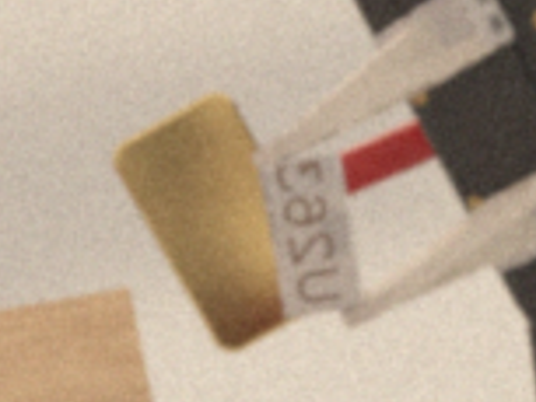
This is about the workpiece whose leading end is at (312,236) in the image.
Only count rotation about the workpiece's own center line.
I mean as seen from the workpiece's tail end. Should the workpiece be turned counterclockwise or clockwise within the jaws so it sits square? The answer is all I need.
Clockwise
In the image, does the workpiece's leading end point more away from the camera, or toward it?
Toward
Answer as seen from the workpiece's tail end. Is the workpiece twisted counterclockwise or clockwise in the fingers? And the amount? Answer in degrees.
Counterclockwise, 19°
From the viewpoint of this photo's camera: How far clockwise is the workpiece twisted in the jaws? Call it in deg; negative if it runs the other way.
+19
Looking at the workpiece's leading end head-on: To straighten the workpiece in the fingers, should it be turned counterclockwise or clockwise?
Counterclockwise
